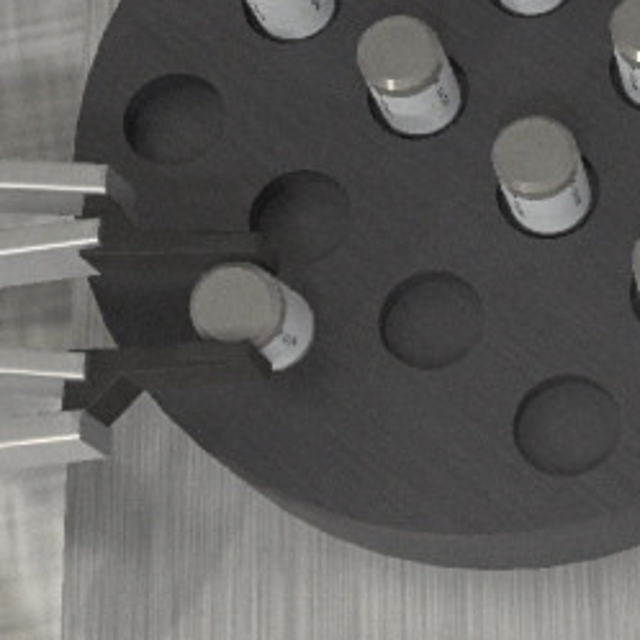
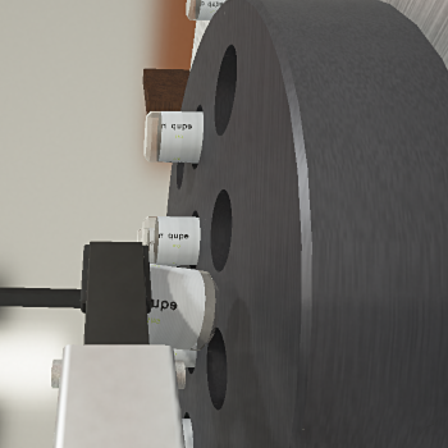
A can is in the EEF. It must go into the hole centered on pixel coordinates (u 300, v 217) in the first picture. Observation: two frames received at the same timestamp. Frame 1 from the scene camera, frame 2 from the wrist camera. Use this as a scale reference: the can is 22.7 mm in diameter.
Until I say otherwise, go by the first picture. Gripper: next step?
Tilt the can's back end 10° up in the image, pivoting on its leading end. Move the can 37.6 mm up in the image. Then guide it straight in.
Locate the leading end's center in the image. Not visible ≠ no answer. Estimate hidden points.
(275, 329)
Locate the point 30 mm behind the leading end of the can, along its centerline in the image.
(235, 306)
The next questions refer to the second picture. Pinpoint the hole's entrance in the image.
(215, 367)
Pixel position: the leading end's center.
(206, 311)
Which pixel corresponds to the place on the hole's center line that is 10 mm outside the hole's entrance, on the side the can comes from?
(188, 367)
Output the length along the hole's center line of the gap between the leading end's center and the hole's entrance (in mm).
10.8 mm
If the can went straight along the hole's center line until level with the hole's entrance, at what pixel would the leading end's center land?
(244, 312)
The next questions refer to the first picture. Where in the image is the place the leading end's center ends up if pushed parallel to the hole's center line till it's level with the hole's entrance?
(288, 344)
